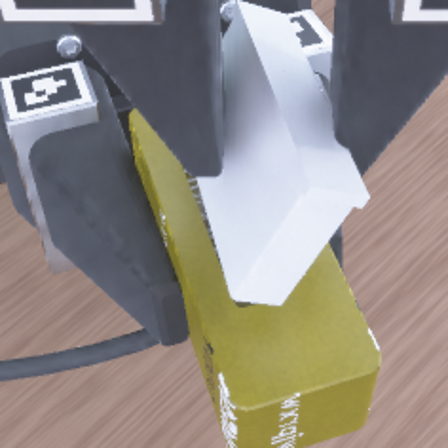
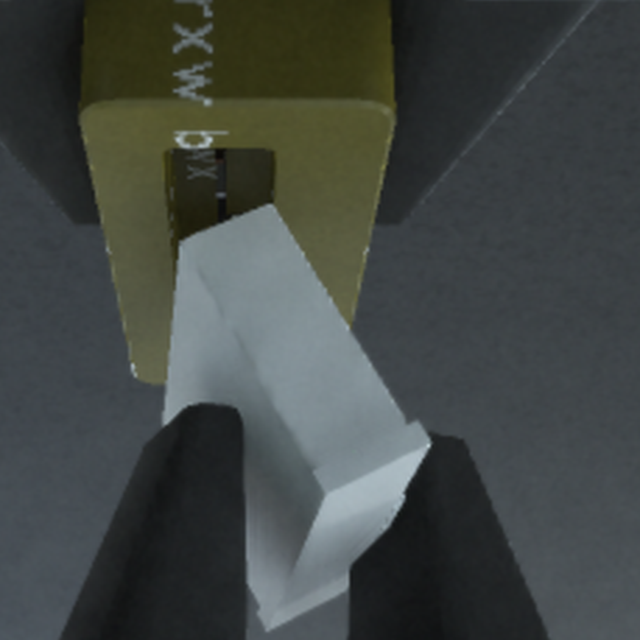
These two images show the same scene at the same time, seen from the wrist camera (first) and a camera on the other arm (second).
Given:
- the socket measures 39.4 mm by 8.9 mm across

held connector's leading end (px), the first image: [226, 206]
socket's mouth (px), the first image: [225, 203]
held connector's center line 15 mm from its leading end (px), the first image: [270, 135]
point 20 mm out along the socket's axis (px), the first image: [222, 118]
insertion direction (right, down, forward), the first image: [-0.01, 0.59, 0.81]
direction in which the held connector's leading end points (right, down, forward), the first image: [-0.44, 0.67, 0.60]
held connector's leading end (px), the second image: [209, 327]
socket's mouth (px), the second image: [221, 255]
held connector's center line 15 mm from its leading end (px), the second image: [288, 465]
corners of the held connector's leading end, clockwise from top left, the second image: [178, 237], [273, 198], [233, 393], [161, 425]
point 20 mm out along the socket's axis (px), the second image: [220, 470]
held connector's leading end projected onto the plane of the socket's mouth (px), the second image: [210, 275]
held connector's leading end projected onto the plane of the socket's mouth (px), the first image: [227, 226]
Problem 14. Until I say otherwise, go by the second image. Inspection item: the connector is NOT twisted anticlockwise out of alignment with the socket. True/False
True
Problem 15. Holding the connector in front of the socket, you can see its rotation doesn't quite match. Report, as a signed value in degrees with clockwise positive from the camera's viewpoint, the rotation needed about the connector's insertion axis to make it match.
-6.0 degrees
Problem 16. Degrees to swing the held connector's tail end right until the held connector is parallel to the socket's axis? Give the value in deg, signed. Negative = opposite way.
-27.9
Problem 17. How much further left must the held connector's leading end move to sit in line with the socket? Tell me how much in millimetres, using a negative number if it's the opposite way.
-1.0
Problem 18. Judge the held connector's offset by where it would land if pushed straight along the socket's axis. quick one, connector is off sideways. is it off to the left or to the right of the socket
to the left
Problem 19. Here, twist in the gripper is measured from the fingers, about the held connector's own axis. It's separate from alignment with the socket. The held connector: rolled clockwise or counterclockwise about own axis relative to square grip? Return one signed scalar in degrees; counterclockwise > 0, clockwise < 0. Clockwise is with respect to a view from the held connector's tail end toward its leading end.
16.9
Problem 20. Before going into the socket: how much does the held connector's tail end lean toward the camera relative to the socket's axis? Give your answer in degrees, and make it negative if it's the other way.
2.7
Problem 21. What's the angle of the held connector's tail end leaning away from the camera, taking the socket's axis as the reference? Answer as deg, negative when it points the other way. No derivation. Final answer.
-2.7
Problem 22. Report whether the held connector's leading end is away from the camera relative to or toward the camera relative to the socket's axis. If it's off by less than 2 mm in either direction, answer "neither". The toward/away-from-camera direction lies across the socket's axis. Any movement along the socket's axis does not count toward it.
away
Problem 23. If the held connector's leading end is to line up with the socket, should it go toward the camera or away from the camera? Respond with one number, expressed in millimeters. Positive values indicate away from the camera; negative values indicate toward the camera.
-4.5
